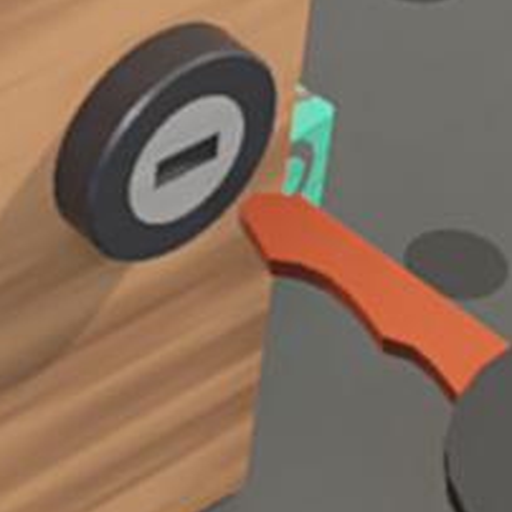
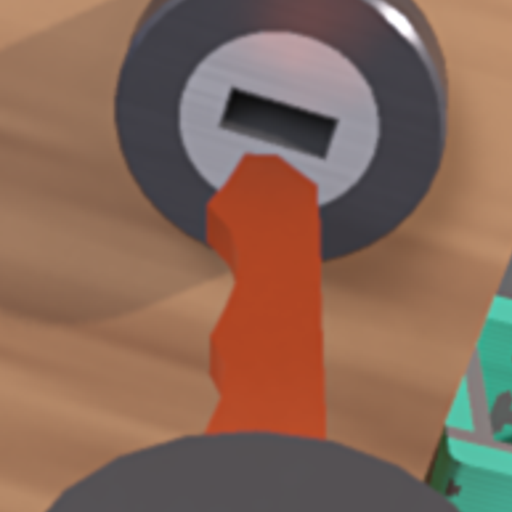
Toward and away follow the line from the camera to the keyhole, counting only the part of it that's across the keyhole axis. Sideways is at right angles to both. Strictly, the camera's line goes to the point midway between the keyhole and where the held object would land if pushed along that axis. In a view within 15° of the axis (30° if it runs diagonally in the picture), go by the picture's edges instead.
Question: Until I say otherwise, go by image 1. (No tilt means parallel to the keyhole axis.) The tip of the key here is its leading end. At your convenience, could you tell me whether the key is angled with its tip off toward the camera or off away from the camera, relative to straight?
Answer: Toward
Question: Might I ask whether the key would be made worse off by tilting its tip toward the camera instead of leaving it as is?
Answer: Yes
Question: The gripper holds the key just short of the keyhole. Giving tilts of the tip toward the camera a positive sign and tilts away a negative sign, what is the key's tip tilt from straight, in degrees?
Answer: +8°
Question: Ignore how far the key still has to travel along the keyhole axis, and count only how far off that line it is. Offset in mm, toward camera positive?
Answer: 1 mm
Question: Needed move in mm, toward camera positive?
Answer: -1 mm
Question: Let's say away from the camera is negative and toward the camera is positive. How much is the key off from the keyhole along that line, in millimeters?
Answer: +1 mm
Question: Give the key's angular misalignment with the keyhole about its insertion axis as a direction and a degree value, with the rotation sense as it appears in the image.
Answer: anticlockwise 14 deg
